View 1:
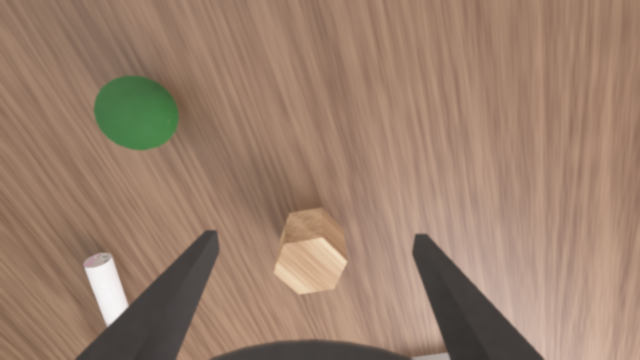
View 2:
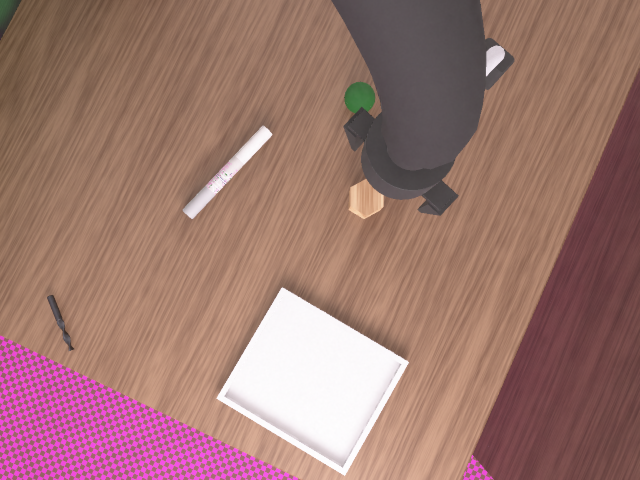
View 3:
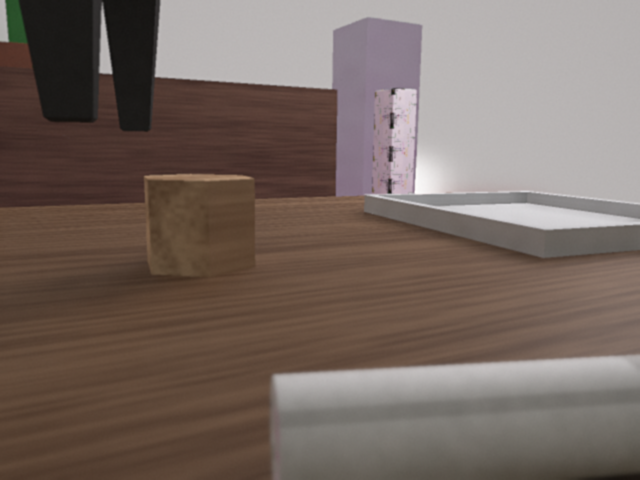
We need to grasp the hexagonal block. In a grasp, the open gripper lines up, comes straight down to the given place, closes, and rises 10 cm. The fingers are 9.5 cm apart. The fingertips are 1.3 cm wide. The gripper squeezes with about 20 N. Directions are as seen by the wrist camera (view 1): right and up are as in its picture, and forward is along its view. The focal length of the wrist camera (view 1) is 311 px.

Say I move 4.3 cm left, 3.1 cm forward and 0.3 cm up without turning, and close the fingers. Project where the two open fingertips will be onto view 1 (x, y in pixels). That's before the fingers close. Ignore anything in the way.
[162, 225] and [325, 228]

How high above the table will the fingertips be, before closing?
2.2 cm

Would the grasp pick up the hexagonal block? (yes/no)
no

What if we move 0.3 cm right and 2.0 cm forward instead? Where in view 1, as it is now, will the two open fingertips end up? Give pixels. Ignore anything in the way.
[235, 232] and [407, 235]

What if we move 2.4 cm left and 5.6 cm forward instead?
[209, 223] and [352, 226]

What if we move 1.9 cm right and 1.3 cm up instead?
[258, 213] and [452, 216]
